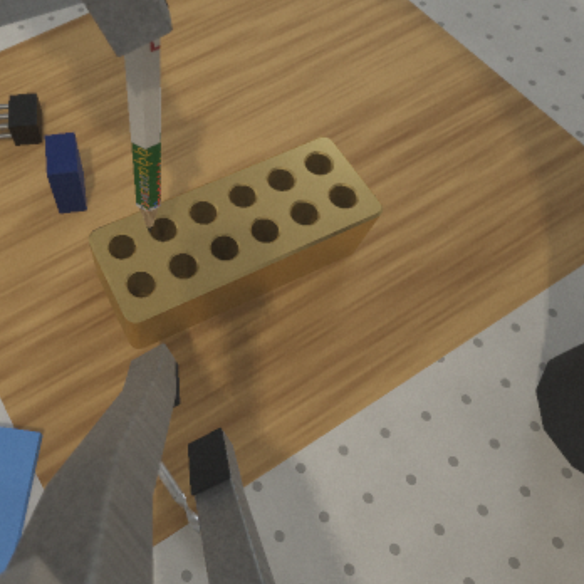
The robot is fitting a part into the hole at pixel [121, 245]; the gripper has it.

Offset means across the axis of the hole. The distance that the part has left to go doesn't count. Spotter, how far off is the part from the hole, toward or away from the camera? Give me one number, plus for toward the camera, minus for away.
+7.1 mm
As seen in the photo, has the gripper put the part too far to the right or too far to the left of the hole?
It has put it too far to the right.
